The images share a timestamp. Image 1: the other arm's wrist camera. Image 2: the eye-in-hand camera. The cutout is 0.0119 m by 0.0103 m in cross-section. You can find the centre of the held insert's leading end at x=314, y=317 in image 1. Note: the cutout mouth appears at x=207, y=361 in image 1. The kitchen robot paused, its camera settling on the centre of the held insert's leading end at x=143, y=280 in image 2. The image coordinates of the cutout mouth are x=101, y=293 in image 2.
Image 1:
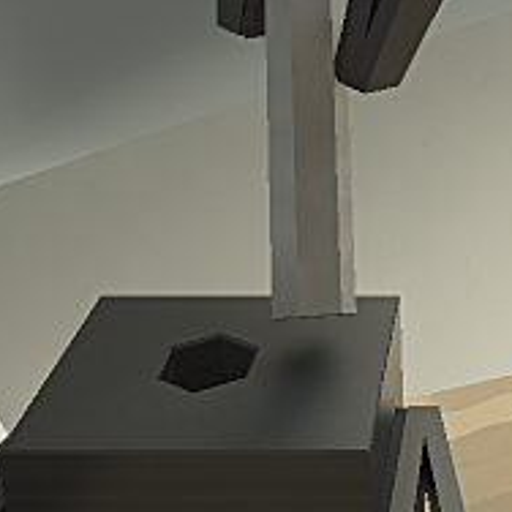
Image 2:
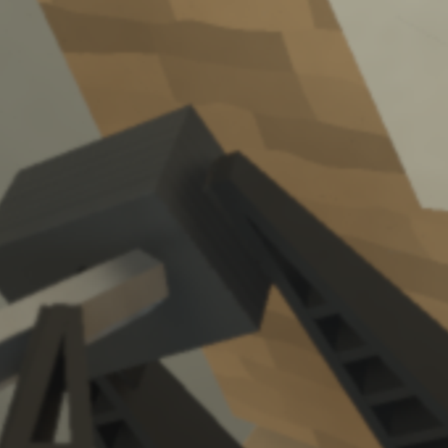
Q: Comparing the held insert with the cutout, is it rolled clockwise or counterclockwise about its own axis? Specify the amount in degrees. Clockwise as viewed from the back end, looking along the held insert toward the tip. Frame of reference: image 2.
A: clockwise, 10°
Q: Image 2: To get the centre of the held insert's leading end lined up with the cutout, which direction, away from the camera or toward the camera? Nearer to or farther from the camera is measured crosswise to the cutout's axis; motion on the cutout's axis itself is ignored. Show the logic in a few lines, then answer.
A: Image 2: tip at x=143, y=280, cutout at x=101, y=293
Image 1: tip at x=314, y=317, cutout at x=207, y=361
Let g be the gap along the axis, d the offset away from image 2's camera, and s the offset to the right in image 2
s ≈ 5.5 mm
In image 2 it looks -4.5 mm out along the axis: 0.76 g + 0.65 d - 0.01 s = -4.5
In image 1 it looks 3.2 mm out along the axis: 0.85 g - 0.2 d - 0.49 s = 3.2
Solving: g = 4.2 mm, d = -11.7 mm
Final answer: away
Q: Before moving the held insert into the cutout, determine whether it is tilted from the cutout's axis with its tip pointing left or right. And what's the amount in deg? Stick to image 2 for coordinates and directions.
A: right, 26°
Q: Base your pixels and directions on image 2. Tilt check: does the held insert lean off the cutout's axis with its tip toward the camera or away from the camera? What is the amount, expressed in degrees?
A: away, 17°
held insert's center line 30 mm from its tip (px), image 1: x=307, y=75
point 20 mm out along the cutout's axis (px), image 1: x=194, y=210
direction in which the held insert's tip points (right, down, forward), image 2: [0.50, -0.06, 0.87]
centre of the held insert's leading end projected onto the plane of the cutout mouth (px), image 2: x=151, y=261
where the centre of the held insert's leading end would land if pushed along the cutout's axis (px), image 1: x=316, y=347
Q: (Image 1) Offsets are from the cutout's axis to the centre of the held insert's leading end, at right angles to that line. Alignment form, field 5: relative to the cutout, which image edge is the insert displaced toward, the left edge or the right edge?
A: Right edge
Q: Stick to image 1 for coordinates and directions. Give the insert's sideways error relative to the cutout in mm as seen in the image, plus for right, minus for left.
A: +12.9 mm
